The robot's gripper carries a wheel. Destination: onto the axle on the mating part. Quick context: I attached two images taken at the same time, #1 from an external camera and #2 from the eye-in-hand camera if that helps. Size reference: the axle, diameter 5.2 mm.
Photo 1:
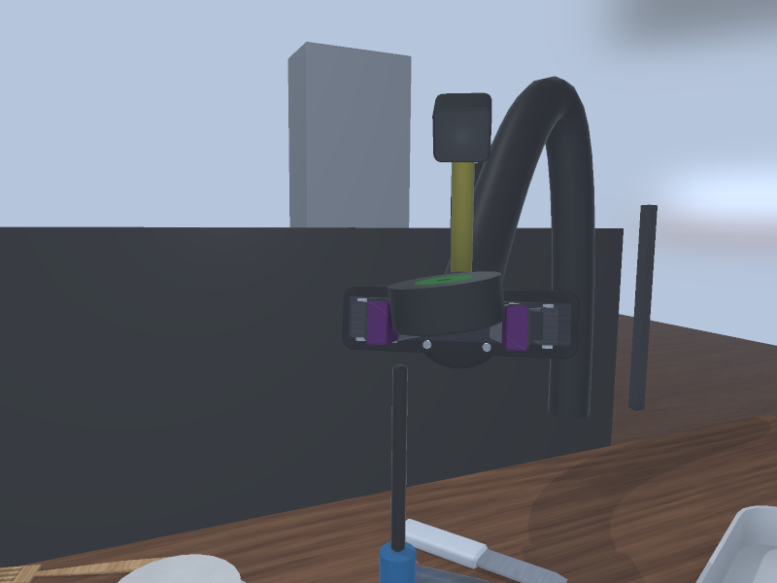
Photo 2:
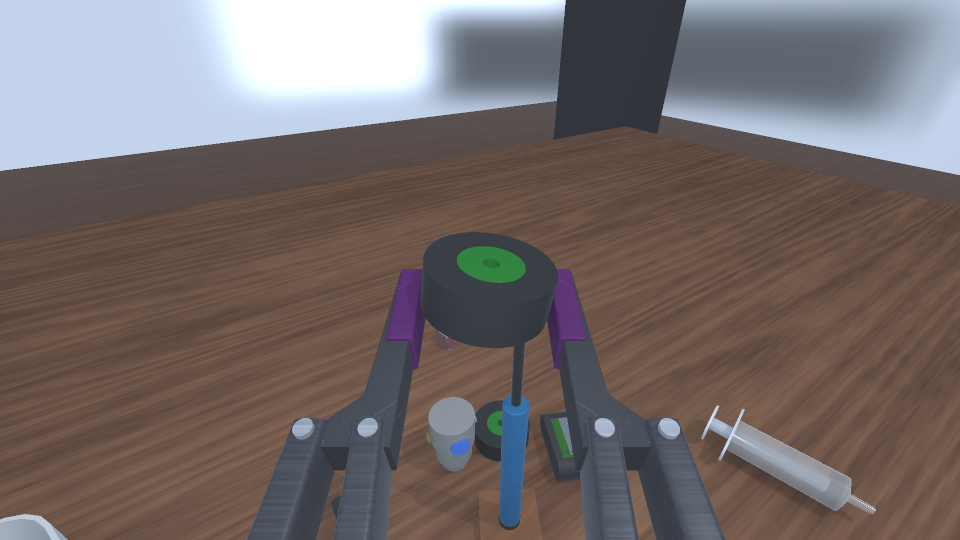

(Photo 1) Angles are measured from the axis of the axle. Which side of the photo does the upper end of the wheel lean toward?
The left.
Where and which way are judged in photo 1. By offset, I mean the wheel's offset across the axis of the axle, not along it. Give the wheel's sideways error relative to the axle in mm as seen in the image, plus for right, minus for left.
+17 mm
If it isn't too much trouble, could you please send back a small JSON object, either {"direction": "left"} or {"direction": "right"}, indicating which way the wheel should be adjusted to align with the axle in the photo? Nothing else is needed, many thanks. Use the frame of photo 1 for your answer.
{"direction": "left"}
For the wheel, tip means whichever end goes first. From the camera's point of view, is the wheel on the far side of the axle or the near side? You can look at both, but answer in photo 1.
The far side
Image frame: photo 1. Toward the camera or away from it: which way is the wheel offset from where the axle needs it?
Away
